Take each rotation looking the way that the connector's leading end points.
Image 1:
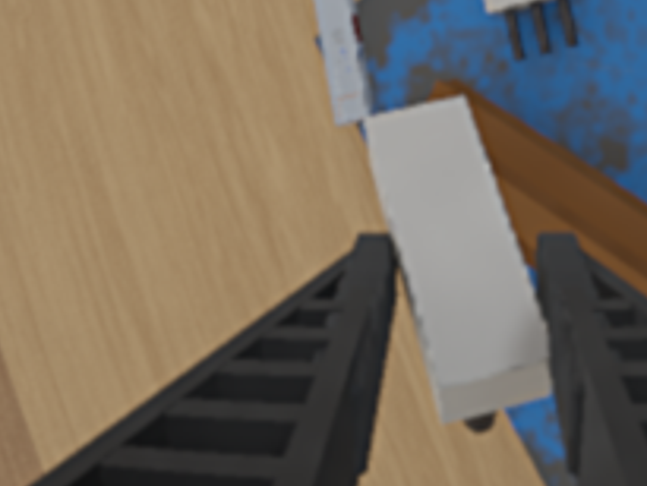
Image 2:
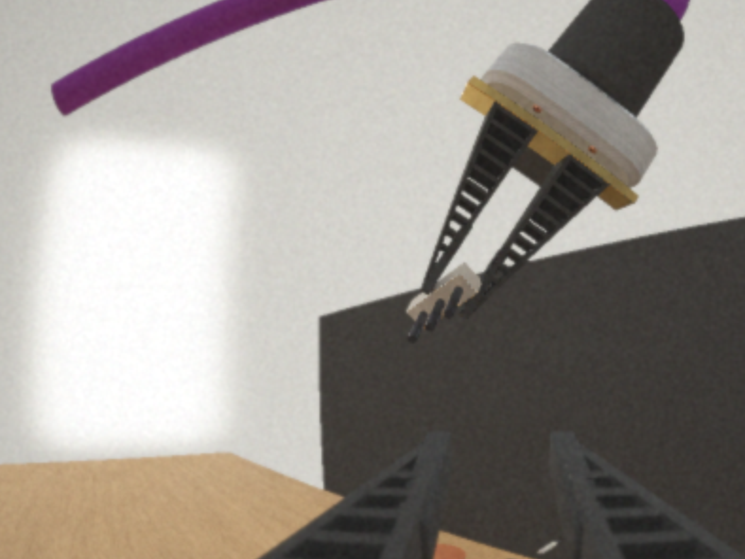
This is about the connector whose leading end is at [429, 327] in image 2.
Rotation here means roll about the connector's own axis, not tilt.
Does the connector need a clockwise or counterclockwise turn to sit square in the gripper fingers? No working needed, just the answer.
clockwise
